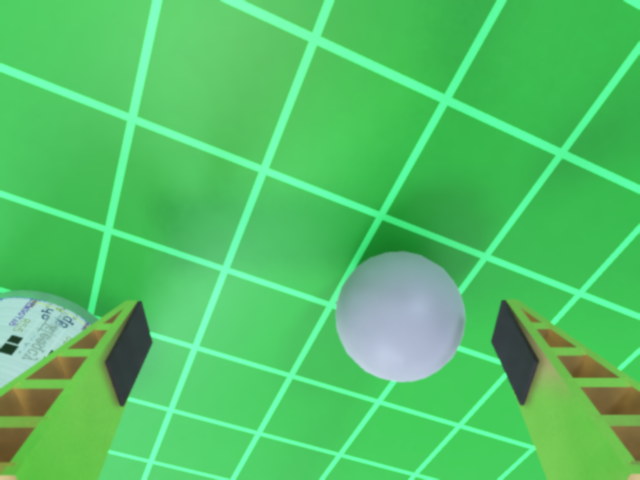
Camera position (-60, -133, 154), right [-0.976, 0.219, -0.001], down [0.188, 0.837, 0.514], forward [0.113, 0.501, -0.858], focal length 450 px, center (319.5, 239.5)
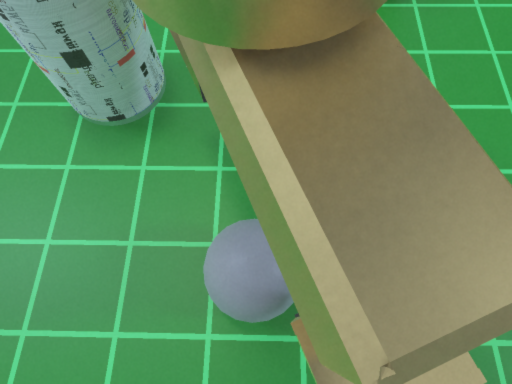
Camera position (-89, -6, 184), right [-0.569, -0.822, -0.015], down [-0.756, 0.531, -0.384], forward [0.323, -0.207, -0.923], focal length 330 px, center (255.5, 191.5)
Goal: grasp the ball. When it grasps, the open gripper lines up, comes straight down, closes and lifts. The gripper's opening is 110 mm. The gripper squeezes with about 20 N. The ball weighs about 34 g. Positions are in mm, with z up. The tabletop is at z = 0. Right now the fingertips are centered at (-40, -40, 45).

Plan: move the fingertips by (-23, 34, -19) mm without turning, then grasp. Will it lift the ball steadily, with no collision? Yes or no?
Yes

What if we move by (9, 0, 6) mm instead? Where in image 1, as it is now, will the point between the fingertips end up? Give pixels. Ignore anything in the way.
(292, 339)

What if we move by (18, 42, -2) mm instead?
(299, 412)

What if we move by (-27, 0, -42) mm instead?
(387, 238)
